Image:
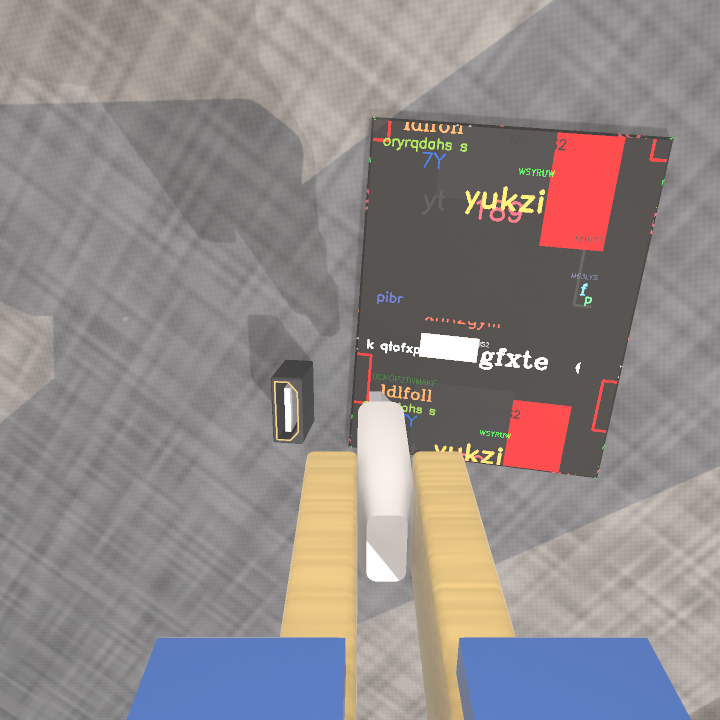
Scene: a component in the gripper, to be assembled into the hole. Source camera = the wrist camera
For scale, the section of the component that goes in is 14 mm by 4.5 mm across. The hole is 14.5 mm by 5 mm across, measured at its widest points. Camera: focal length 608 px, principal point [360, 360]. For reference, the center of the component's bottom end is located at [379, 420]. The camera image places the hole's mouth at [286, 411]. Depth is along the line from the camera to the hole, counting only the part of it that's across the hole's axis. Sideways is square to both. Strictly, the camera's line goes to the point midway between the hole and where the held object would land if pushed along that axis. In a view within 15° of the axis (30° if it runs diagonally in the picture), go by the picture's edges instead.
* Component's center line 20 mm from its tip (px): [382, 471]
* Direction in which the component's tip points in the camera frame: [0.00, -0.39, 0.92]
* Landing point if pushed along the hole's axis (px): [382, 405]
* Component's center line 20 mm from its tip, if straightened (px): [367, 463]
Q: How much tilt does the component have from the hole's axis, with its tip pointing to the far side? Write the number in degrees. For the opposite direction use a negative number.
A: -1
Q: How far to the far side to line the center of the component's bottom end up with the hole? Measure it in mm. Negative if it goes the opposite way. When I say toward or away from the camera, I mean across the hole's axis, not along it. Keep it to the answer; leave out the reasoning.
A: 11.6
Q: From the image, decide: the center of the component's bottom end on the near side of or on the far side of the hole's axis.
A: Near side
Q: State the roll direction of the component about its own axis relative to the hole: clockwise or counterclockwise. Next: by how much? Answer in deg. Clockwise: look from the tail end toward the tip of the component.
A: 0 degrees
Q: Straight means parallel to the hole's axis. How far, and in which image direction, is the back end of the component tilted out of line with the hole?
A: 9° to the right
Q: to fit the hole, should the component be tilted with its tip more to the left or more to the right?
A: right
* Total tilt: 9 degrees
